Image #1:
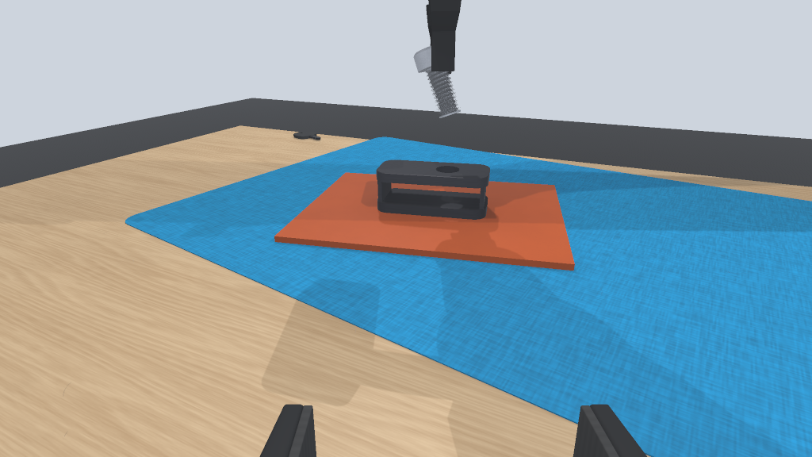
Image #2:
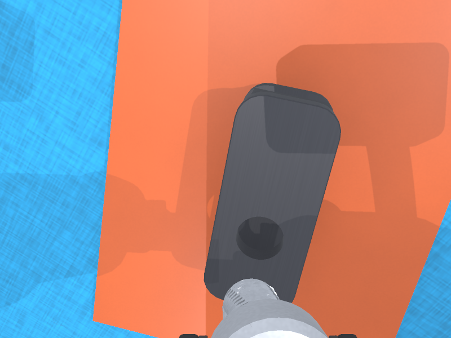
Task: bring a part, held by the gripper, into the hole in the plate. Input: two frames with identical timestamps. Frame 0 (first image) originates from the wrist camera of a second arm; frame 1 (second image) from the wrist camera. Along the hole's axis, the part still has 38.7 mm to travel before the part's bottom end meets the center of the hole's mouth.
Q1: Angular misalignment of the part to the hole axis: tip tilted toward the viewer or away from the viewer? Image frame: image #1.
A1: toward
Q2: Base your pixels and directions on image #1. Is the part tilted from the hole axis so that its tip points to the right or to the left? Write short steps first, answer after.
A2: Tip at (450, 114)
30 mm back along its center line: (437, 71)
If it were straight, that would be at (451, 68)
The difference has a component of 14.6 px to the left
At about 1.5 px/mm, that's 14.6 / 1.5 = 9.7 mm
Its rear end leans asin(9.7 / 30) = 19° that way, so its tip points to the right
Answer: right
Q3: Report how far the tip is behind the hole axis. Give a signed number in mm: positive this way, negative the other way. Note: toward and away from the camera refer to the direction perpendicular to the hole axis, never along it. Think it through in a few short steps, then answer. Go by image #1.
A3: Image #1: tip at (450, 114), hole at (447, 169)
Image #2: tip at (250, 305), hole at (259, 238)
Let g be the gap along the axis, d the offset away from image #1's camera, and s the offset to the right in image #1
s ≈ 0.5 mm
In image #1 it looks 37.1 mm out along the axis: 0.96 g + 0.29 d = 37.1
In image #2 it looks 0.2 mm across the axis (right is positive): 1.0 d + 0.04 s = 0.2
Solving: g = 38.6 mm, d = 0.2 mm
Answer: 0.2
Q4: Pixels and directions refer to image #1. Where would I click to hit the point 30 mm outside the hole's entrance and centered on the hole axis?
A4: (449, 127)
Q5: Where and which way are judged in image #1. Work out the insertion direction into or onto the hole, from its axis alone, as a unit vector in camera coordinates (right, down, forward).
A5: [0.01, 0.91, 0.42]
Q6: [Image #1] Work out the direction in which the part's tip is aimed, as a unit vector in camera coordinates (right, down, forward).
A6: [0.31, 0.93, 0.21]
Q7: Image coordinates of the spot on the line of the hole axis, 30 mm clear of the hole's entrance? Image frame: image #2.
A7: (252, 286)
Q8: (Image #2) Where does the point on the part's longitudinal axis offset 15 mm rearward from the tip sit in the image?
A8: (257, 326)
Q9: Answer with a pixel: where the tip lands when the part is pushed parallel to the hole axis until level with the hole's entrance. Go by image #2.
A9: (260, 239)
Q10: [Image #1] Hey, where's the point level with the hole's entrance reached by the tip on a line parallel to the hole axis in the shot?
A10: (448, 169)
